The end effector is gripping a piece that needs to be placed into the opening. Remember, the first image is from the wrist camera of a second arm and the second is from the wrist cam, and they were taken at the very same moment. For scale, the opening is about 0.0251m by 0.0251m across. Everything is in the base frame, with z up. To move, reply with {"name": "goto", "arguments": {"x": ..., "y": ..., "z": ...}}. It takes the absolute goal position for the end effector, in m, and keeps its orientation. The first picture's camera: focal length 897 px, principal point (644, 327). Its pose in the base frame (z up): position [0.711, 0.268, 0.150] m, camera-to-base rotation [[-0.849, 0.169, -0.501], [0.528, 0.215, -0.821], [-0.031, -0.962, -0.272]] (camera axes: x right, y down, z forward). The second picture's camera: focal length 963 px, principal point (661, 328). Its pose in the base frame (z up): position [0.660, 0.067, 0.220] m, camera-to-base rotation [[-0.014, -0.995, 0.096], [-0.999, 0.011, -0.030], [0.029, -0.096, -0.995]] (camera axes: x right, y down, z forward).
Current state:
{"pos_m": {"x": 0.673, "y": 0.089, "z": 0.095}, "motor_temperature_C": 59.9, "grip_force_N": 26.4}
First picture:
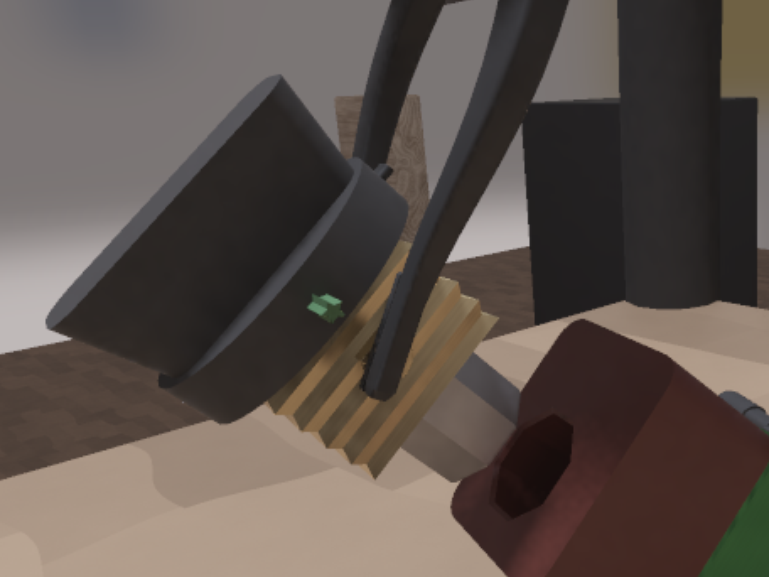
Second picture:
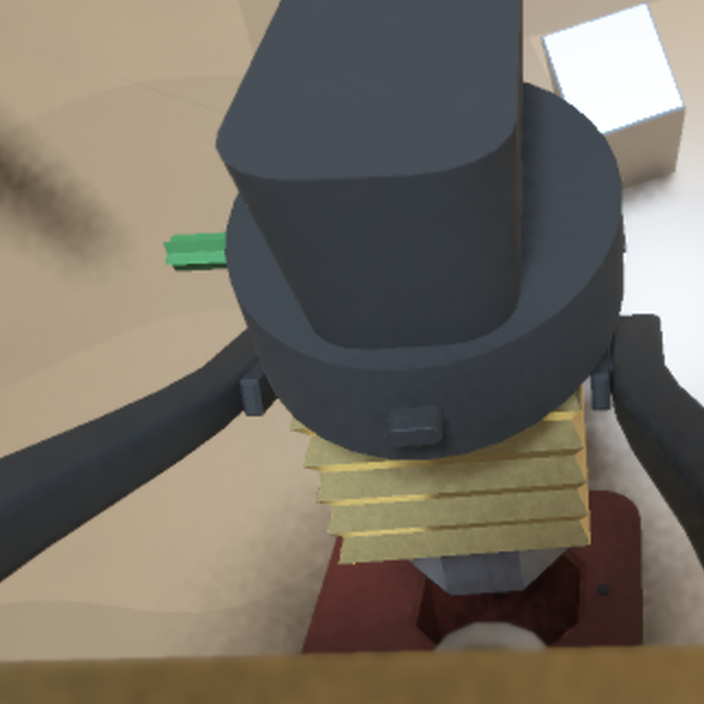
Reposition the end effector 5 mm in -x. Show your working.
Now at {"x": 0.673, "y": 0.089, "z": 0.095}
Move by {"x": -0.005, "y": 0.000, "z": 0.000}
x: 0.673 - 0.005 = 0.668
y: 0.089 + 0.000 = 0.089
z: 0.095 + 0.000 = 0.095
So: {"name": "goto", "arguments": {"x": 0.668, "y": 0.089, "z": 0.095}}
